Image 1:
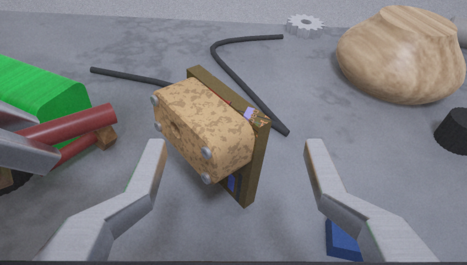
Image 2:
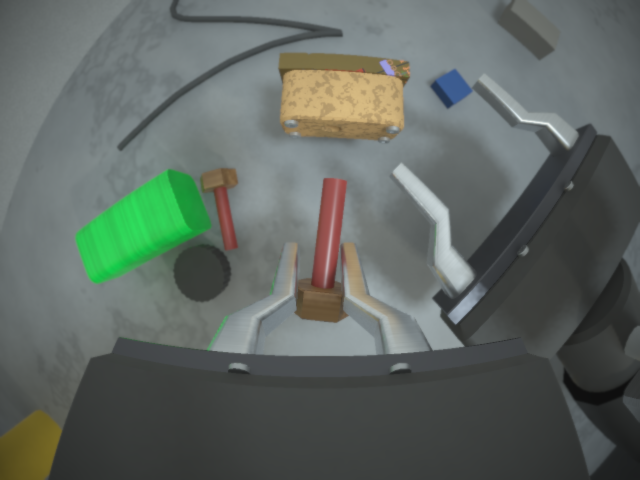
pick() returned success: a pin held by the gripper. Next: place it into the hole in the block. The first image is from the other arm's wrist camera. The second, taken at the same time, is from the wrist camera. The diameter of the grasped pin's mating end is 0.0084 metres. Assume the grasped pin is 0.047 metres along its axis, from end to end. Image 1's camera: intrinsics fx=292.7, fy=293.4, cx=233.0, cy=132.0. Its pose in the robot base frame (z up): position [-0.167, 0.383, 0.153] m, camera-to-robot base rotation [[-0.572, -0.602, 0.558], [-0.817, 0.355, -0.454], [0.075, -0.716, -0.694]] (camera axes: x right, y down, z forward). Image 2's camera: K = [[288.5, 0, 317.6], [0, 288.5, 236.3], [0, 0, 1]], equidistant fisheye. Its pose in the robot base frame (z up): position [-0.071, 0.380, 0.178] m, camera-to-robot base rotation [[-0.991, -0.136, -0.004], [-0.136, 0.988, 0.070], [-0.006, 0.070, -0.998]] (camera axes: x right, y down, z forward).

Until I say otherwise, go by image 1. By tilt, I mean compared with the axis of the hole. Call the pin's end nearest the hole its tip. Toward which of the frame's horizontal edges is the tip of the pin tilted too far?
Toward the bottom edge
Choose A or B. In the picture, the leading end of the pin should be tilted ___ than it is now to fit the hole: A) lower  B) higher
B
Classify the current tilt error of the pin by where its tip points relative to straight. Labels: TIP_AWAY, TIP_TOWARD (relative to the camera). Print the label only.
TIP_TOWARD
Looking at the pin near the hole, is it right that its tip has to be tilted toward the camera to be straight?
No
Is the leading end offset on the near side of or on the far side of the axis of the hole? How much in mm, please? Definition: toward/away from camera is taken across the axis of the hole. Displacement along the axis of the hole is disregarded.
18.5 mm to the near side
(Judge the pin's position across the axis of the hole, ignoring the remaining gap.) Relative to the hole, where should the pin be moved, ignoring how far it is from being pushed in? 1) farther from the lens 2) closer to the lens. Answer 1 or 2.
1
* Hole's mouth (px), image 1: (175, 130)
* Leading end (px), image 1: (112, 112)
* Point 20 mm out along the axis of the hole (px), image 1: (137, 148)
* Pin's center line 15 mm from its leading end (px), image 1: (71, 126)
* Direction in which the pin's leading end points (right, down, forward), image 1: [0.81, -0.36, 0.47]
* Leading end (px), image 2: (335, 180)
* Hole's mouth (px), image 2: (331, 128)
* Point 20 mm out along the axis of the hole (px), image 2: (329, 172)
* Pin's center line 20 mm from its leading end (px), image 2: (328, 236)
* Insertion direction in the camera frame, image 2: [0.04, -1.00, -0.07]
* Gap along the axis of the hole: 26.7 mm
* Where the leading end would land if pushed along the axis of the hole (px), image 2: (337, 108)
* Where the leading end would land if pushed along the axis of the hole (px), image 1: (173, 89)
